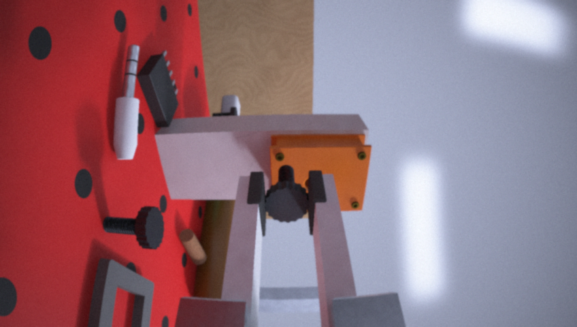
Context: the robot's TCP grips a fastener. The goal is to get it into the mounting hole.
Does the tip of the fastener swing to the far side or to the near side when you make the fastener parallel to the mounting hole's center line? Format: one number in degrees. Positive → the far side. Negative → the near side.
2

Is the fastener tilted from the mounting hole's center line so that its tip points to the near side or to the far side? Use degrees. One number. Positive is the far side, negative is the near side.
-2

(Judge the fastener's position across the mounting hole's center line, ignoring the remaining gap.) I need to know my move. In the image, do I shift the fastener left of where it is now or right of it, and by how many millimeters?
Right of it, 14 mm

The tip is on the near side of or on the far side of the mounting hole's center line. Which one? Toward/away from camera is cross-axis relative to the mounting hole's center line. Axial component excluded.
near side

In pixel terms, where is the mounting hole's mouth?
[312, 184]

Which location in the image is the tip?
[286, 171]

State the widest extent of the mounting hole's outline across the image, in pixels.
16 px

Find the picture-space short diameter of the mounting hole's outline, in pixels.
13 px

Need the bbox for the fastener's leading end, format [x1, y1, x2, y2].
[278, 164, 293, 177]

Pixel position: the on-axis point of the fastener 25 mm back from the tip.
[286, 202]

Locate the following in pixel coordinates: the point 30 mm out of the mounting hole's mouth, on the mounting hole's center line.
[317, 217]

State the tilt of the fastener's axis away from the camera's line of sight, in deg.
33 degrees

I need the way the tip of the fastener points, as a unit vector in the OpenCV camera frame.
[-0.01, -0.53, 0.85]

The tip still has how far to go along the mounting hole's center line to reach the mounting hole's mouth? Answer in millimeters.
17 mm

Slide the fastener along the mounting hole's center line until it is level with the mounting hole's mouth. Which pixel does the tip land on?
[286, 155]

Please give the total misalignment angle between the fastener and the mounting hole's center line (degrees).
2 degrees
